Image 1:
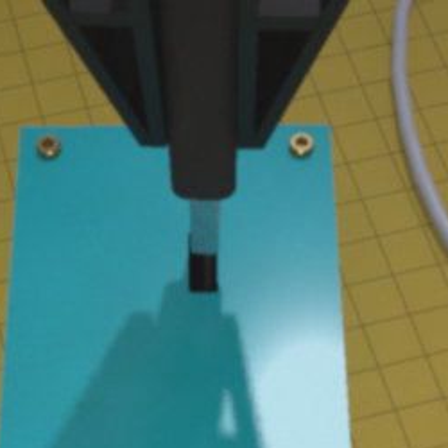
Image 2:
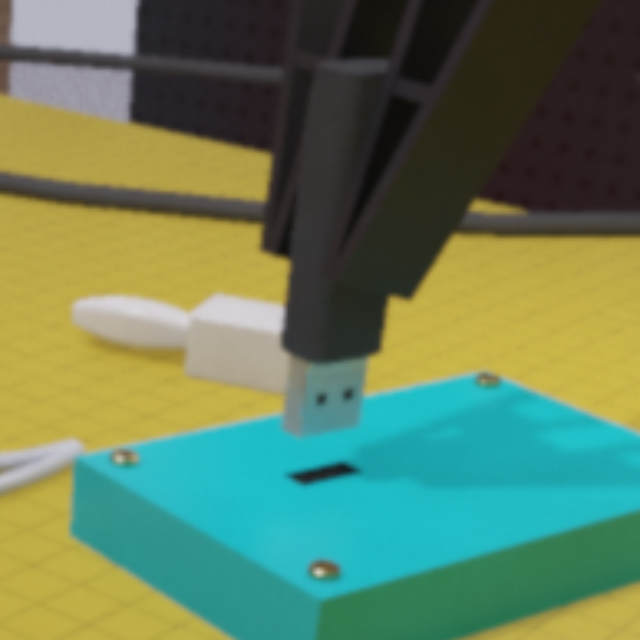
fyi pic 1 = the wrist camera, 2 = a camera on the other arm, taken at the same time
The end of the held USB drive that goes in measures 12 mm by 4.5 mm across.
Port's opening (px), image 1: (203, 262)
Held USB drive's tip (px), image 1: (206, 224)
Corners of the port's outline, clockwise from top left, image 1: (188, 232), (217, 232), (218, 292), (188, 292)
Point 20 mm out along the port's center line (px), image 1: (200, 168)
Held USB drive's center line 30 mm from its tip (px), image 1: (201, 56)
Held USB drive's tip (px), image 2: (320, 428)
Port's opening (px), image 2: (323, 473)
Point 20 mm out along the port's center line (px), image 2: (340, 346)
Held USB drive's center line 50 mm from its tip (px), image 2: (365, 82)
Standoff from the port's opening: 7.3 mm
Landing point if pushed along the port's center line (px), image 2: (314, 473)
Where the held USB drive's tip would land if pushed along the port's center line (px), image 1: (206, 256)

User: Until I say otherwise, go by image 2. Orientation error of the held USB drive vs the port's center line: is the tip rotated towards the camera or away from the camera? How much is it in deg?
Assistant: 0°

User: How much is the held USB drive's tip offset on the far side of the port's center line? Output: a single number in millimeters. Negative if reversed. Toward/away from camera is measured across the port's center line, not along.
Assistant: -0.4

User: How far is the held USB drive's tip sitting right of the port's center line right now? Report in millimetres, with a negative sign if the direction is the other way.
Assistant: -1.4

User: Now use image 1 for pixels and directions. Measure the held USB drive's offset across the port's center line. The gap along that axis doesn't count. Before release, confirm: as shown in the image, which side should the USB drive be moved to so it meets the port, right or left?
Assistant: Left
